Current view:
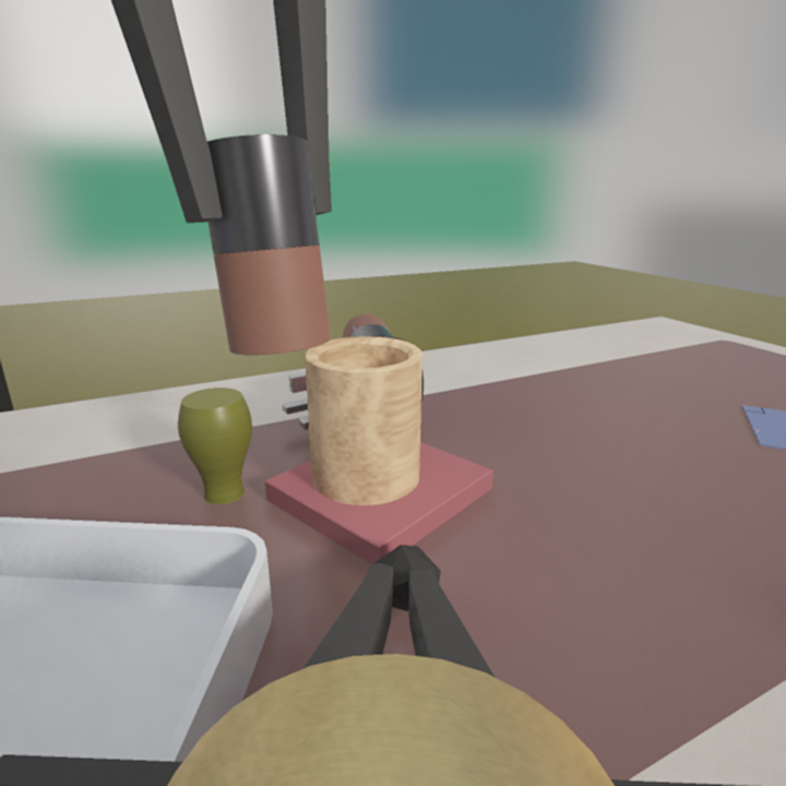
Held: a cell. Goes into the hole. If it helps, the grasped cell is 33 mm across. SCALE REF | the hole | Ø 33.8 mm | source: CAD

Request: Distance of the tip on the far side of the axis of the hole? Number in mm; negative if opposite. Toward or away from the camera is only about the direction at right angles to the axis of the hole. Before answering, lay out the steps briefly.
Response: Tip at (281, 345), hole at (363, 352)
Gap along the axis ≈ 9.1 mm
Pushed straight in, it lands at (283, 371)
Its miss has a component of 15.8 px to the near side
Scale that way ≈ 0.87 px/mm
Offset = 15.8 / 0.87 = 18.2 mm
Answer: -18.2

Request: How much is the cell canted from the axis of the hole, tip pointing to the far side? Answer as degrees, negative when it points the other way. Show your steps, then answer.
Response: If it were straight, the cell would be seen about 74° from end-on
It's seen about 81° from end-on
Its upper end leans 81 - 74 = 7° to the far side, so its tip points to the near side
Answer: -7

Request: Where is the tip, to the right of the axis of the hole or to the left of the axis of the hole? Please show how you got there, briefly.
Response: Tip at (281, 345), hole at (363, 352)
Gap along the axis ≈ 9.1 mm
Pushed straight in, it lands at (283, 371)
Its miss has a component of 81.2 px left
Scale that way ≈ 2.84 px/mm
Offset = 81.2 / 2.84 = 28.6 mm
Answer: Left

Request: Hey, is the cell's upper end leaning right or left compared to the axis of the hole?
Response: Left
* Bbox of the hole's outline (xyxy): [318, 339, 408, 366]
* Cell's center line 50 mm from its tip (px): (257, 183)
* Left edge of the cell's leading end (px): (230, 350)
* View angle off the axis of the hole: 73°
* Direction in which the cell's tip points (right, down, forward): [0.09, 0.96, 0.27]
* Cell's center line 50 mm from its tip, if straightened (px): (269, 182)
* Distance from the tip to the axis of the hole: 33.9 mm
